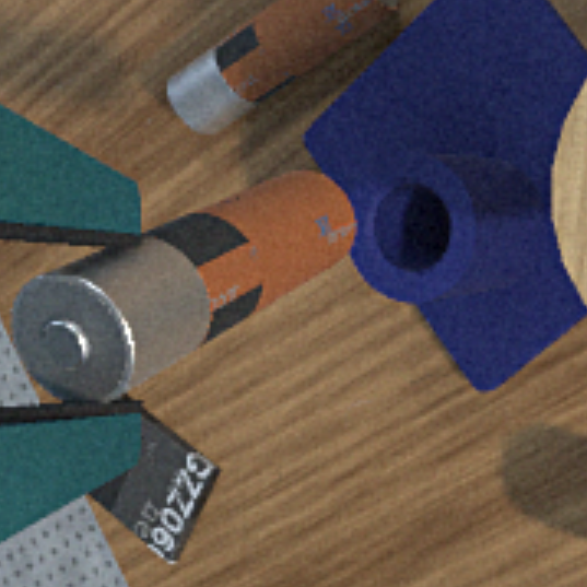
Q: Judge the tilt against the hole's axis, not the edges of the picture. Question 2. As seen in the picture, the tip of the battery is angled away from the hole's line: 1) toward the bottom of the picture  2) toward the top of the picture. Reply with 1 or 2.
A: 2
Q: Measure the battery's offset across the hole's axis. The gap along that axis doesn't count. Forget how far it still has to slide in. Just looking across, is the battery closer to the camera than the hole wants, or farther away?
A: closer
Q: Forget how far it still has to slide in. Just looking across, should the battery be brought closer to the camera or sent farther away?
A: farther away
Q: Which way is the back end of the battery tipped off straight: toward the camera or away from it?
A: The back end is tipped toward the camera.
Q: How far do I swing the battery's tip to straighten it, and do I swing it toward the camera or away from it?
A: 5.7°, toward the camera
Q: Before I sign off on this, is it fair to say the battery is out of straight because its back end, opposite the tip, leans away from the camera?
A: No
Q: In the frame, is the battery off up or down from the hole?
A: up
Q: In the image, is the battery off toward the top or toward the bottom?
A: Top
